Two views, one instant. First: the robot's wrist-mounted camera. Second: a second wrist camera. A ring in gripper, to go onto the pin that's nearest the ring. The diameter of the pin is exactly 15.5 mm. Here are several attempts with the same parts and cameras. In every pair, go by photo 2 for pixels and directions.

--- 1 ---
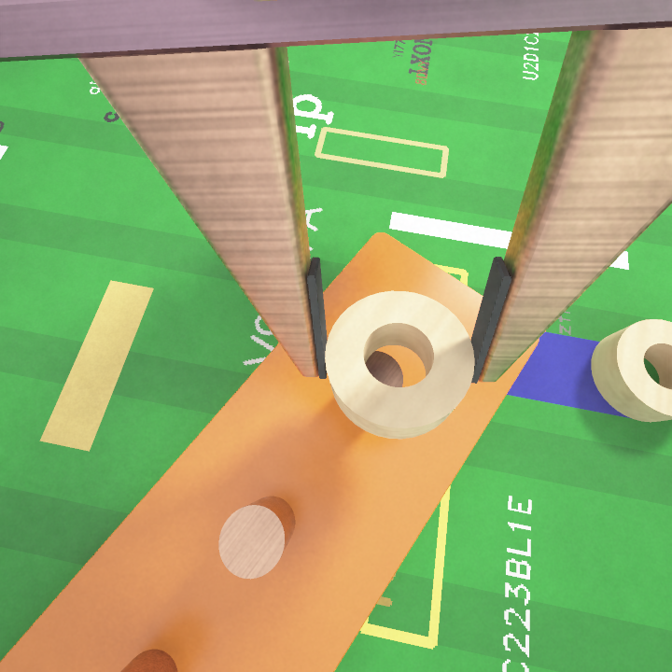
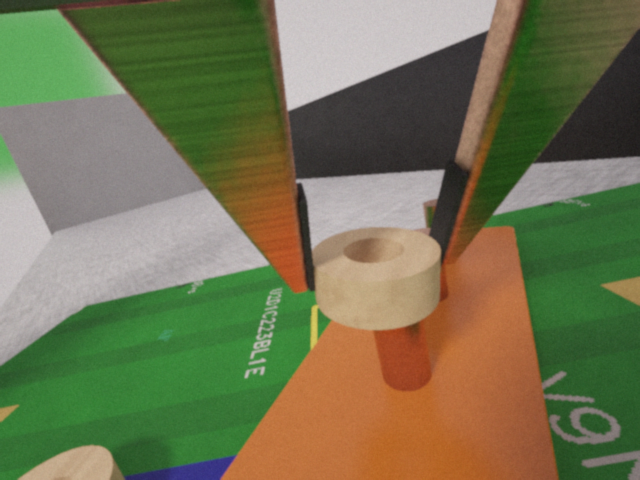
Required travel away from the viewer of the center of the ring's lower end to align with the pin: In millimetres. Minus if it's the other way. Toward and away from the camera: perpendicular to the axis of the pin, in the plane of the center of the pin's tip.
2.1
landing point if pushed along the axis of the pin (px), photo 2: [377, 299]

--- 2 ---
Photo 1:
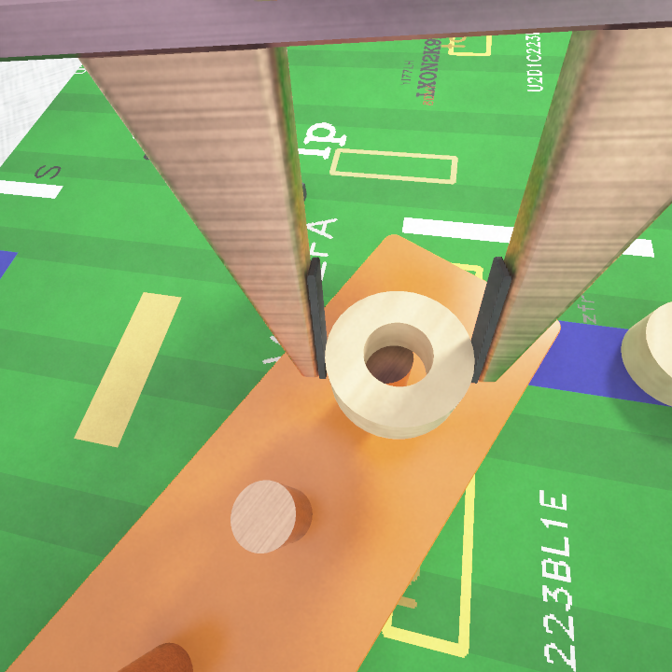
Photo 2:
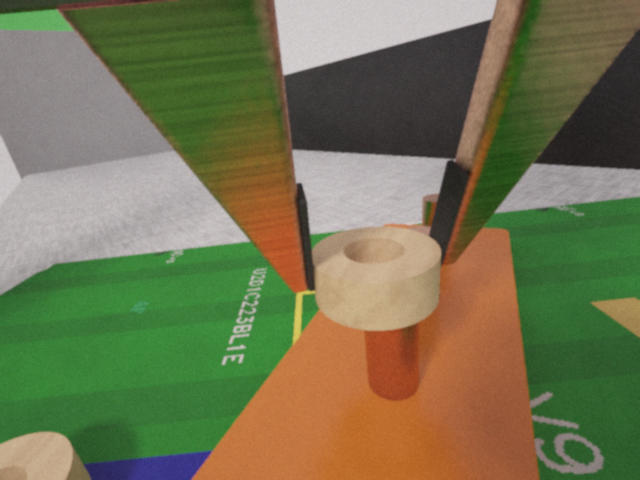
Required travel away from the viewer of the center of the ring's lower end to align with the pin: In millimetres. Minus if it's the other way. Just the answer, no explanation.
-3.9
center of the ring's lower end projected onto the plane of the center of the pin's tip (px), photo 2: [375, 293]

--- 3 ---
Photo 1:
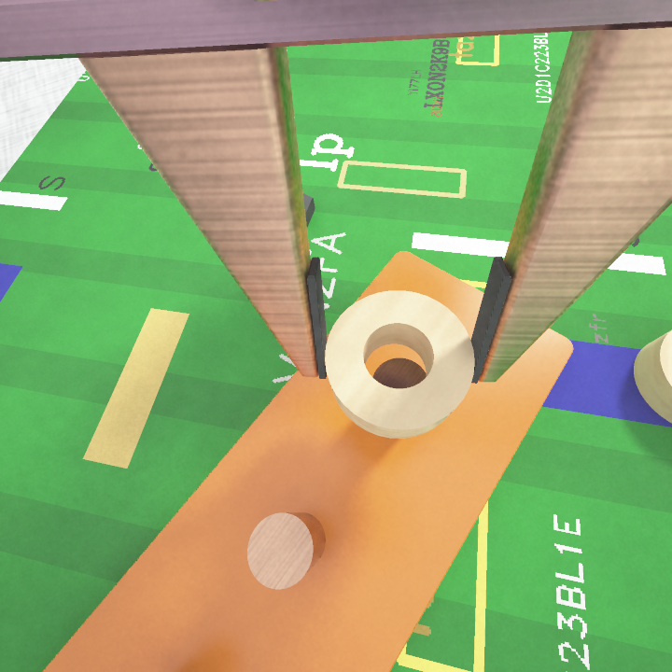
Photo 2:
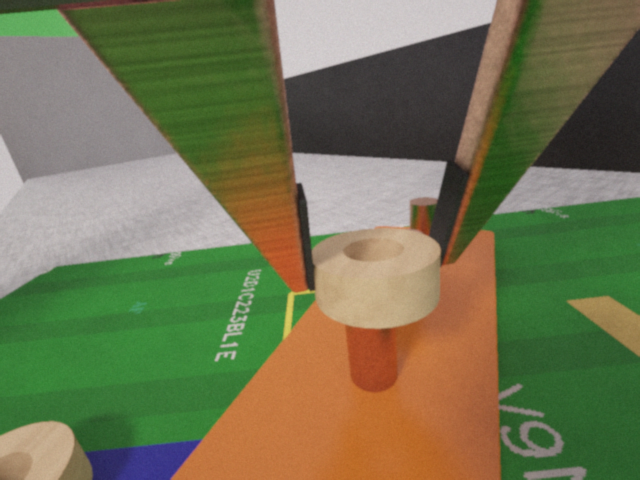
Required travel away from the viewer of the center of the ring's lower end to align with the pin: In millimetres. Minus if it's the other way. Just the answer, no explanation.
1.7
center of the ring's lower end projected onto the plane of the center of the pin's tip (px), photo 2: [376, 301]

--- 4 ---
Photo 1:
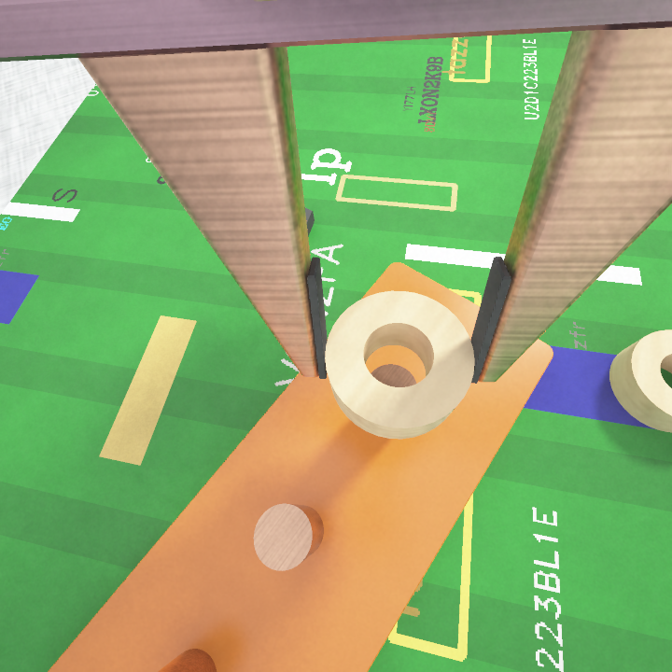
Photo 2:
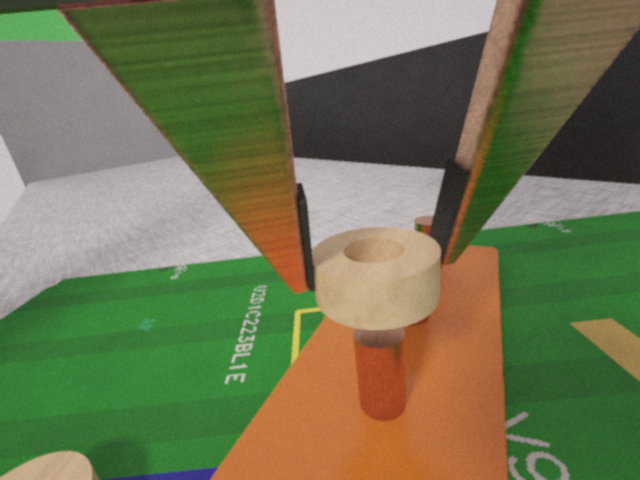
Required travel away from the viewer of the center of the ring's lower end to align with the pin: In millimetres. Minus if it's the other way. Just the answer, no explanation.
0.0
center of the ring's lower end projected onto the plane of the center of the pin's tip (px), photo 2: [378, 331]

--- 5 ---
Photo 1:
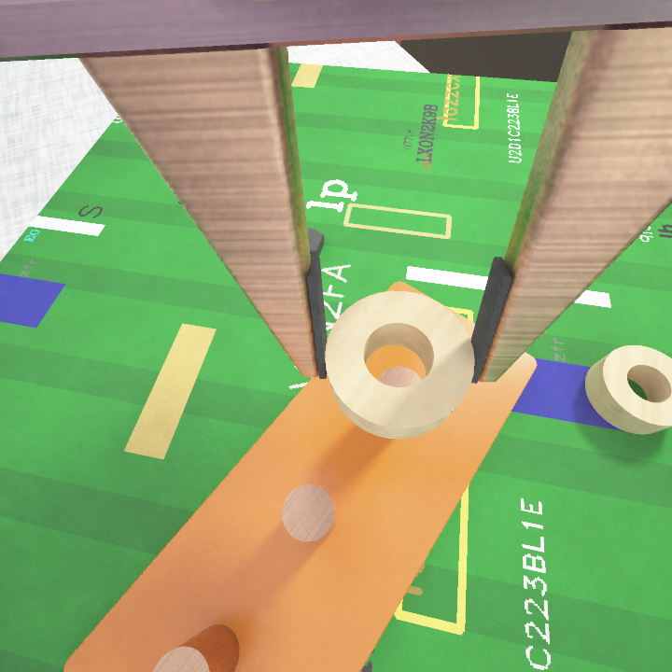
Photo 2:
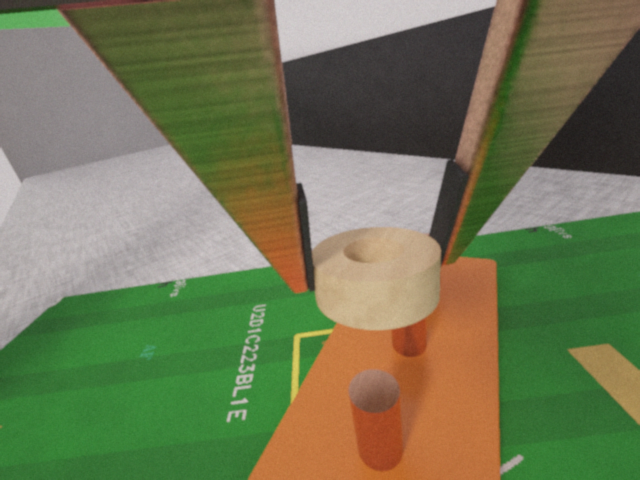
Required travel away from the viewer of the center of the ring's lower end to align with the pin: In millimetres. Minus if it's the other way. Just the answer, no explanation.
-8.8
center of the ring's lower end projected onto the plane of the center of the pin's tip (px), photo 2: [382, 366]
